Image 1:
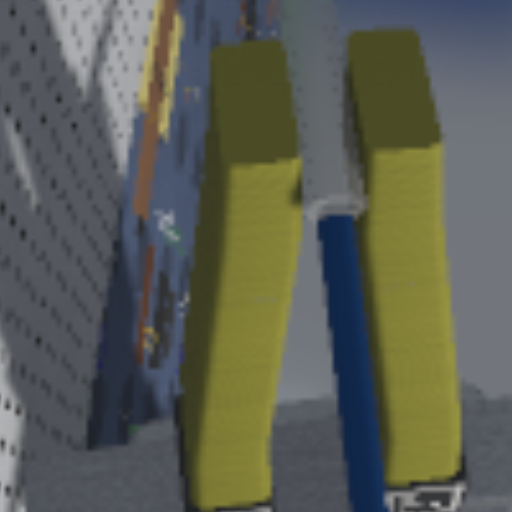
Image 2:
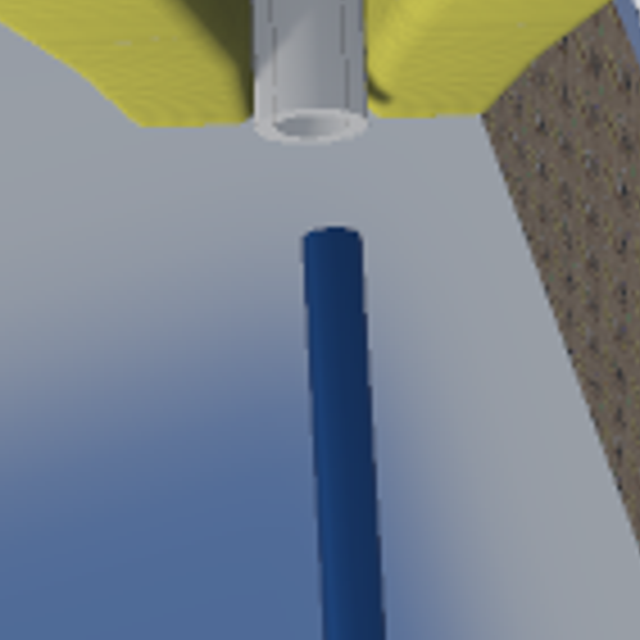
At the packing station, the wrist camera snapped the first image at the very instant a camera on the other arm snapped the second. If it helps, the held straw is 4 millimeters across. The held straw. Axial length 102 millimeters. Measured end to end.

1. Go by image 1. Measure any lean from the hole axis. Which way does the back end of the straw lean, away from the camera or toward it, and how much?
Away from the camera, 8 degrees.
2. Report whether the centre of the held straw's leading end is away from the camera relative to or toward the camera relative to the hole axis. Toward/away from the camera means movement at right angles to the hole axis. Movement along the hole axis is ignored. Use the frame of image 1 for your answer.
toward
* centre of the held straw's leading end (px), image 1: x=334, y=219
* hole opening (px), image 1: x=335, y=209
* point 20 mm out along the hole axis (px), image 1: x=359, y=371
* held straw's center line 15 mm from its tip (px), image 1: x=350, y=353
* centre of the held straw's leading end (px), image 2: x=331, y=239
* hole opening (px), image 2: x=311, y=126
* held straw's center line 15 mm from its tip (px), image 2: x=344, y=453
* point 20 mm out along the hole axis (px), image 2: x=323, y=437
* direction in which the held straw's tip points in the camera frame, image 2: [-0.05, -0.96, 0.28]
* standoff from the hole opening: 0.0051 m
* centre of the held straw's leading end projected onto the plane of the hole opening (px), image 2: x=328, y=165
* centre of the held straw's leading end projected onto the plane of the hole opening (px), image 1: x=328, y=178
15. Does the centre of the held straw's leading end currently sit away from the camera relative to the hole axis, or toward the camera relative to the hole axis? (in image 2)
away
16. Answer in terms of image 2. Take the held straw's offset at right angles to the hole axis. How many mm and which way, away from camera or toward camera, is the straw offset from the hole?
8.6 mm away from the camera.
